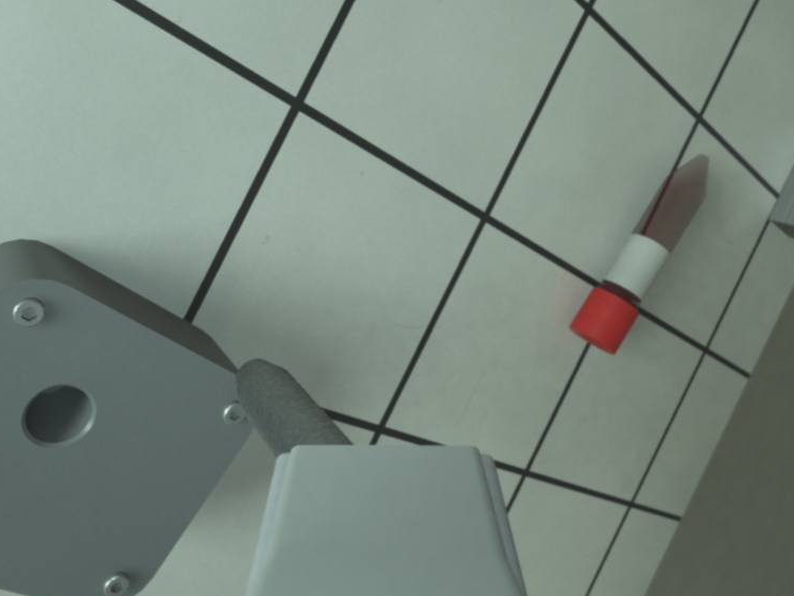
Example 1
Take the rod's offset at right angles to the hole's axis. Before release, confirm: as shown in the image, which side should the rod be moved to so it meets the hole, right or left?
Left

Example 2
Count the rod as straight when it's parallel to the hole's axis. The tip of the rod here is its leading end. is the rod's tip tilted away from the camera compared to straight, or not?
no
